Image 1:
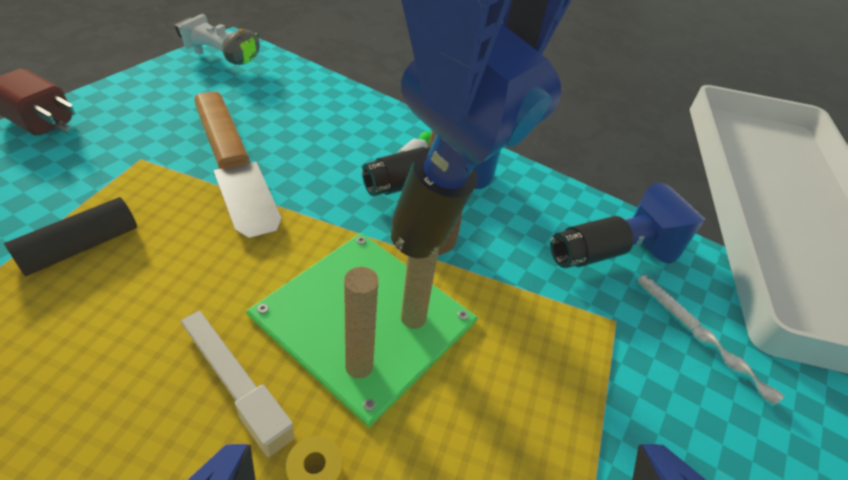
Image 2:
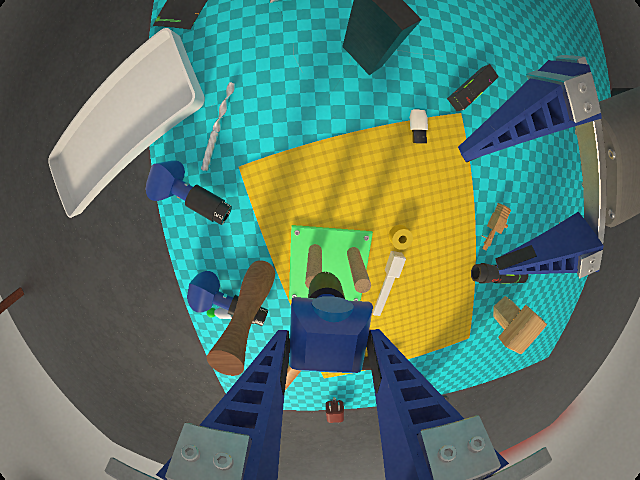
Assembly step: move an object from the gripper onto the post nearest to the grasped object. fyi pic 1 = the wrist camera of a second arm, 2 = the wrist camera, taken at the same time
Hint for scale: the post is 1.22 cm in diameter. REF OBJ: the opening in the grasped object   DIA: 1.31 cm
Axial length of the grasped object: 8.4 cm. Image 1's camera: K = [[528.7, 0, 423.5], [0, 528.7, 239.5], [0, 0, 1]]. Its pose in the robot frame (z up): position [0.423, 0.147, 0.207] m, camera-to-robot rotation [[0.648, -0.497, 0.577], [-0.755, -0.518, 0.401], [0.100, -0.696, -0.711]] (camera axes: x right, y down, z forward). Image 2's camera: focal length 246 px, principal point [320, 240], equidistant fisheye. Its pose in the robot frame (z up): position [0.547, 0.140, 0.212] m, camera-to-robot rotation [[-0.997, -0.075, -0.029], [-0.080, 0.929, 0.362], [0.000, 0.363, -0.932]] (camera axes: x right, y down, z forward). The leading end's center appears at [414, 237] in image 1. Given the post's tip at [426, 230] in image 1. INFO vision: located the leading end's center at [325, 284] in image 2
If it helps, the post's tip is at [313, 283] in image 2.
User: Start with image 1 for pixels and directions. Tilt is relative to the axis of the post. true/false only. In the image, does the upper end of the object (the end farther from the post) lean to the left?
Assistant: false
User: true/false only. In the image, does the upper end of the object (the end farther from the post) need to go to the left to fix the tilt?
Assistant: true
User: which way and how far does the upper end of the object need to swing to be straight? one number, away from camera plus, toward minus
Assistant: +7.0°
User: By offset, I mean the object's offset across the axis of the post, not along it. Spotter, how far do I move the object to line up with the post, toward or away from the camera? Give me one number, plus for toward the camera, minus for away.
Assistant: -7 mm
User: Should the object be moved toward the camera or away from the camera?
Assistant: away from the camera
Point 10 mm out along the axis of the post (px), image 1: [428, 211]
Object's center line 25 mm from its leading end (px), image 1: [434, 196]
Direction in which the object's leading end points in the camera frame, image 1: [-0.28, 0.57, 0.78]
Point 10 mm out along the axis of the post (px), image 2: [313, 290]
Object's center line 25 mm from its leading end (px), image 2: [326, 297]
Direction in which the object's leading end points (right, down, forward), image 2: [0.00, -0.14, 0.99]
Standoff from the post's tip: 0.2 cm
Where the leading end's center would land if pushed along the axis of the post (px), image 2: [325, 283]
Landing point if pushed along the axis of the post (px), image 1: [414, 241]
